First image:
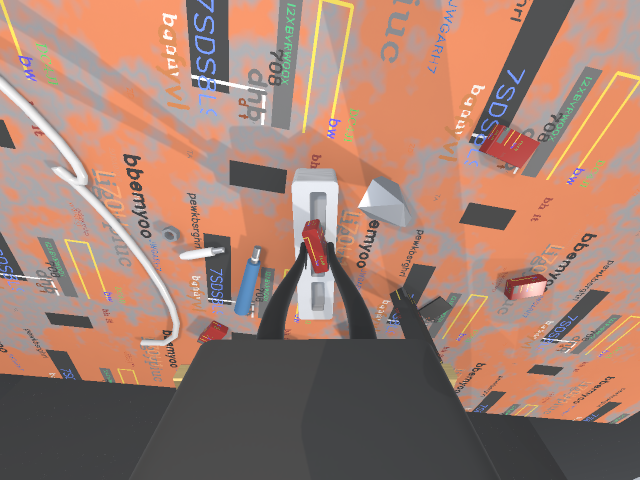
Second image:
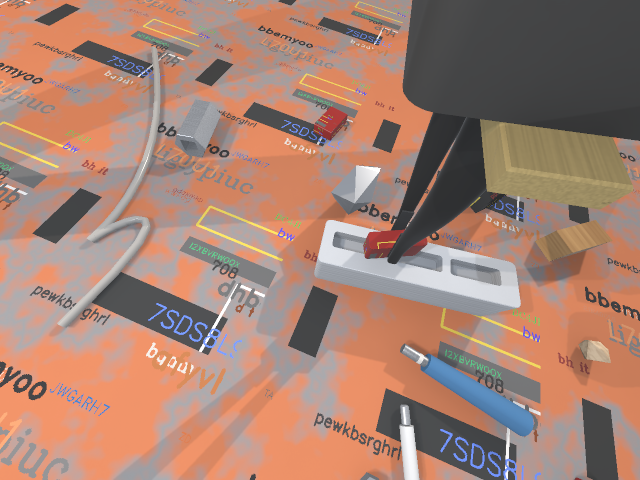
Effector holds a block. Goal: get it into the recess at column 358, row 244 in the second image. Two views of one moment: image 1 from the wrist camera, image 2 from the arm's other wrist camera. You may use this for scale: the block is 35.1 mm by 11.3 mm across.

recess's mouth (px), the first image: [317, 214]
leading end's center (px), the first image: [318, 240]
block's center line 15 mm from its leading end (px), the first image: [316, 249]
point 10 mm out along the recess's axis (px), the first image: [317, 220]
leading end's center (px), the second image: [389, 249]
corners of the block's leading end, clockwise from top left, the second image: [362, 243], [413, 240], [416, 255], [364, 259]
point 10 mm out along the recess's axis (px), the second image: [362, 238]
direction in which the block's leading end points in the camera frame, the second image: [0.00, 0.35, 0.94]
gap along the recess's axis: 2 mm
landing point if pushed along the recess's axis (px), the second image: [388, 250]
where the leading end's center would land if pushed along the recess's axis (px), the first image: [318, 238]
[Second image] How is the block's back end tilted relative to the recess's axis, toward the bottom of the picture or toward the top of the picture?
down
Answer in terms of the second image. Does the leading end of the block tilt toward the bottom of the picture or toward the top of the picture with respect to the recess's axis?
up
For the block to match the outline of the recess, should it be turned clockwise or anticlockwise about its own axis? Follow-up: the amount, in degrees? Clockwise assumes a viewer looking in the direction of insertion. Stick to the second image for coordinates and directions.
clockwise, 16 degrees
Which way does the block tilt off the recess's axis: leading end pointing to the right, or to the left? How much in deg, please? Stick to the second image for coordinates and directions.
right, 6 degrees
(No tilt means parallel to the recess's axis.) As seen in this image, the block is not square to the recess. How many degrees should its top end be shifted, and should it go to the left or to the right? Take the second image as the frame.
6 degrees, to the right
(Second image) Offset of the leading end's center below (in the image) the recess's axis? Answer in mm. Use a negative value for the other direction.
4
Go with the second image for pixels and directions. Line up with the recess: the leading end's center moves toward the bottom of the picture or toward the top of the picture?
up
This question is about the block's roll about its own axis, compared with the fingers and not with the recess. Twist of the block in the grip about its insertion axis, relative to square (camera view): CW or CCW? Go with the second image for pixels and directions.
CCW
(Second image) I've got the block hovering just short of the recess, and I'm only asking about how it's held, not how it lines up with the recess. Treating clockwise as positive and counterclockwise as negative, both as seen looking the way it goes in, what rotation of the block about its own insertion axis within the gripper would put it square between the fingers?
16°
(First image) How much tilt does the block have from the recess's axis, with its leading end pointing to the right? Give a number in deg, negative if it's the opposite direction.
6
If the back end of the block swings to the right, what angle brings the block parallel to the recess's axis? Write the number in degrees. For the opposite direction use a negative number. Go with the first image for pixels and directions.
6
